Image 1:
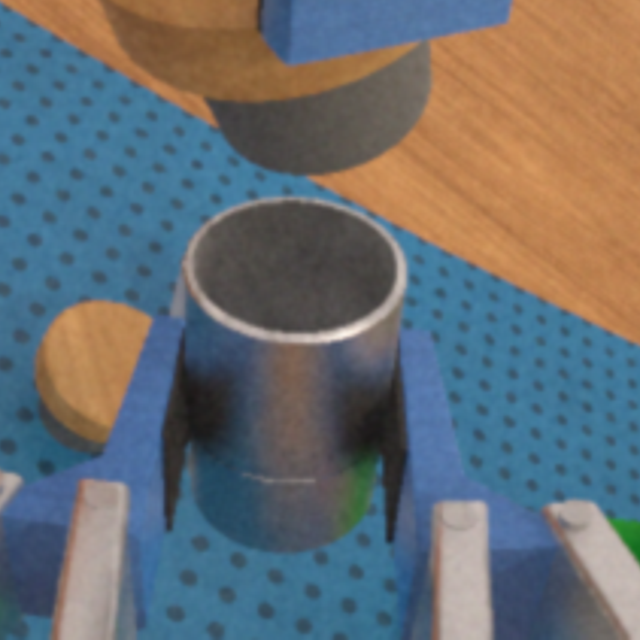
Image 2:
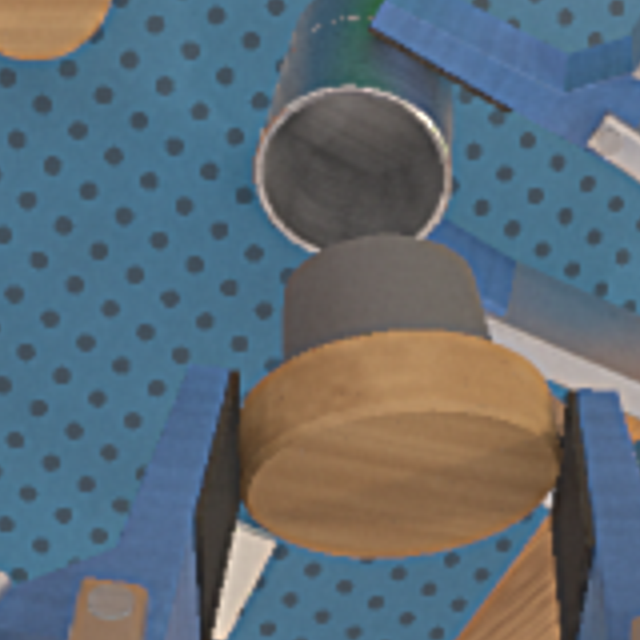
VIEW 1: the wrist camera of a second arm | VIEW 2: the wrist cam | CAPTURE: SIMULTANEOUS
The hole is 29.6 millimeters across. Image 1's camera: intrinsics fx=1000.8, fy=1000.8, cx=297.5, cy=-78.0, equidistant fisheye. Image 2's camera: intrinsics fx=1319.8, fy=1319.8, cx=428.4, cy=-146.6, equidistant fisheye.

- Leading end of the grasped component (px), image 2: (379, 295)
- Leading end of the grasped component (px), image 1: (321, 87)
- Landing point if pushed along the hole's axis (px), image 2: (390, 185)
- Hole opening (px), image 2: (352, 178)
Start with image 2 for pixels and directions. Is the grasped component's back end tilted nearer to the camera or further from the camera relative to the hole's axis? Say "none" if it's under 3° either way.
Further
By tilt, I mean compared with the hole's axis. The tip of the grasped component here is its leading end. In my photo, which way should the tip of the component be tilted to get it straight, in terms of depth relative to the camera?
Away from the camera
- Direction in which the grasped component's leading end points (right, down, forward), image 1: [0.20, 0.77, 0.60]
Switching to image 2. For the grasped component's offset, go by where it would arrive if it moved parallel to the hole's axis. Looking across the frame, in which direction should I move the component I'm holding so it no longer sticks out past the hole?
To the left.
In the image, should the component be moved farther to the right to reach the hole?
No
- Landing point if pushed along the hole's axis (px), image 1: (308, 290)
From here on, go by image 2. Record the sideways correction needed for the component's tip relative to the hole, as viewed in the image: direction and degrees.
Right, 10°
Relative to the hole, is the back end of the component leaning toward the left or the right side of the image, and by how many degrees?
Toward the right side, 10 degrees
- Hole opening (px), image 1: (295, 262)
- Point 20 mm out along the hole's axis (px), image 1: (301, 149)
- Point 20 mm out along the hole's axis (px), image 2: (342, 240)
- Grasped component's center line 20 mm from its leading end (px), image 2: (394, 415)
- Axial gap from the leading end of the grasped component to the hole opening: 33.2 mm
